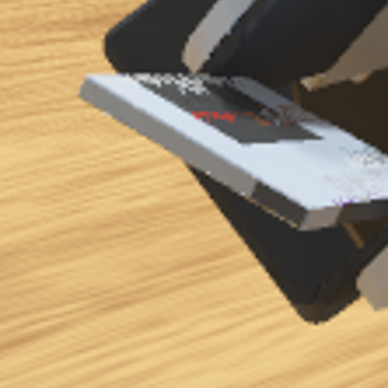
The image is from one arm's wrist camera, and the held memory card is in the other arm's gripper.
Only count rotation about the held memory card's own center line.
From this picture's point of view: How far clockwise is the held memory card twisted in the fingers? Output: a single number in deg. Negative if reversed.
-22
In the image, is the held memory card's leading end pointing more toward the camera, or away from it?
Toward
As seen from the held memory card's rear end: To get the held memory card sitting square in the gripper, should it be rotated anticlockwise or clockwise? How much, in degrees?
22° anticlockwise
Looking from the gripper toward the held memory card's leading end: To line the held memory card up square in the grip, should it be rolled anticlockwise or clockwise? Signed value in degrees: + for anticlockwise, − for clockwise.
+22
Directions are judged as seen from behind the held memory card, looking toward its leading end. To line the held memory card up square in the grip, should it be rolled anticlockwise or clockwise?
Anticlockwise
